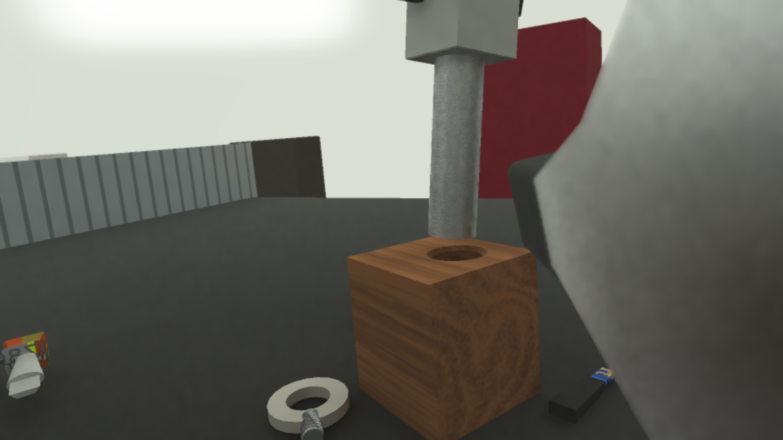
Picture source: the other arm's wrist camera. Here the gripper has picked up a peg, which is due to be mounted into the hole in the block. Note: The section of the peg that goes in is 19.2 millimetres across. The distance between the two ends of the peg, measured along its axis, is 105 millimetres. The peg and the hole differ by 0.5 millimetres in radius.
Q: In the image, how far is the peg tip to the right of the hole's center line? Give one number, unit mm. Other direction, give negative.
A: -1.5
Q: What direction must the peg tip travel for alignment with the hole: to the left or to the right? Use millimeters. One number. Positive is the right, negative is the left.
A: 1.5
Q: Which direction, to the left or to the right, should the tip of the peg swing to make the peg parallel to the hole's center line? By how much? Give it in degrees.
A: right, 6.0°
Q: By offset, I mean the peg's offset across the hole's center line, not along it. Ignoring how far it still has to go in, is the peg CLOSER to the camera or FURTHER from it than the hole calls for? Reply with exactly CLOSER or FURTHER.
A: FURTHER
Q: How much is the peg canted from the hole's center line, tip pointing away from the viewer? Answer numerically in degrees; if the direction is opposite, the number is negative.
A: -3.9
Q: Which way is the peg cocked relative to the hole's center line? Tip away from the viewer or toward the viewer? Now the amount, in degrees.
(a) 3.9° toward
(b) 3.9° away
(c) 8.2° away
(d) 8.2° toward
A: a
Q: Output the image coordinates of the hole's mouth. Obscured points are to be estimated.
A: (456, 252)
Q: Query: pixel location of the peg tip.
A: (451, 234)
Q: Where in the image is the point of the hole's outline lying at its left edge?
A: (431, 253)
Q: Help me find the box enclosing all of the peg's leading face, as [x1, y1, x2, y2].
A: [427, 231, 475, 238]
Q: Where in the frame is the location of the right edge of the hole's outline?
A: (482, 251)
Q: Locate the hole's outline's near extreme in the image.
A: (457, 259)
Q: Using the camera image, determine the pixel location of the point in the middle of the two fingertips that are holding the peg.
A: (460, 8)
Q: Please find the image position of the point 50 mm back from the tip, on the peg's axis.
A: (457, 107)
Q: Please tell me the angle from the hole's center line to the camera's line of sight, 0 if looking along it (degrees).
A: 75.1°
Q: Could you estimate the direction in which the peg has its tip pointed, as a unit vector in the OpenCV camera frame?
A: [-0.03, 0.99, 0.10]
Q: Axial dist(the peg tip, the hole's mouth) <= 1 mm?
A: no
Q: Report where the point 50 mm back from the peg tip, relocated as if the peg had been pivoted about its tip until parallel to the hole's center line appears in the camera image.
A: (443, 107)
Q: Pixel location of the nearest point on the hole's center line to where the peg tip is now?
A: (455, 237)
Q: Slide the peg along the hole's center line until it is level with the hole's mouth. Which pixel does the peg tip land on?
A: (452, 249)
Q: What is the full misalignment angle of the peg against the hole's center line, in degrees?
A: 7.1°
